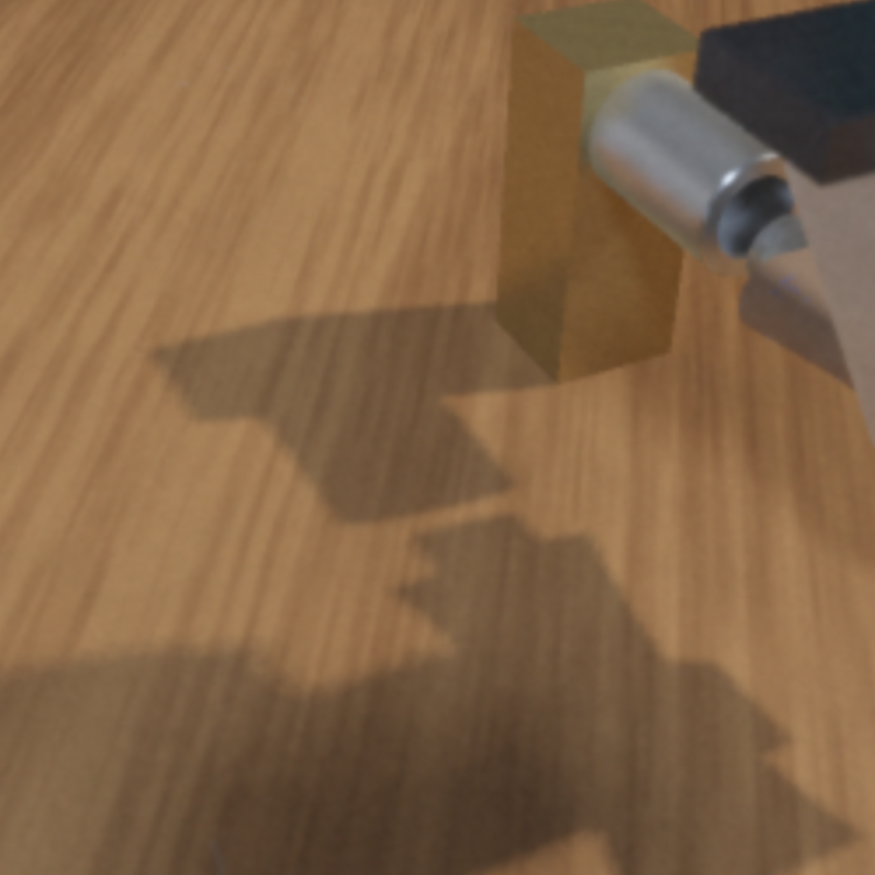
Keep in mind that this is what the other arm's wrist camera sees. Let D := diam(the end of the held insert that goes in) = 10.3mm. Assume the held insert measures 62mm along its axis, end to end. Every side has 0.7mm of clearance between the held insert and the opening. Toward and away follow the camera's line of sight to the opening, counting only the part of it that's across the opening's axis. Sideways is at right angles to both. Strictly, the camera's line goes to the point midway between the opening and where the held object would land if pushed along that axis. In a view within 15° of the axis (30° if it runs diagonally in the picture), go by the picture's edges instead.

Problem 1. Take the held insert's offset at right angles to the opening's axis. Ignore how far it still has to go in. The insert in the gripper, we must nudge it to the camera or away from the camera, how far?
To the camera, 1.1 mm.
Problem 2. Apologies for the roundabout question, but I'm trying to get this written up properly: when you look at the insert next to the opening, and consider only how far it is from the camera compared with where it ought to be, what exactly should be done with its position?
Move it closer to the camera
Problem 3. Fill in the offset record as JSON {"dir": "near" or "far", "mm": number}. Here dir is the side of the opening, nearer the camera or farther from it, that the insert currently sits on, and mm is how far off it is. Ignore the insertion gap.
{"dir": "far", "mm": 1.1}
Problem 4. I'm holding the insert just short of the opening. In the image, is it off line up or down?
down
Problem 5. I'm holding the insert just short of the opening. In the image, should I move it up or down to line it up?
up
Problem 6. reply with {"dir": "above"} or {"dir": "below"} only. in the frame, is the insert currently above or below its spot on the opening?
{"dir": "below"}
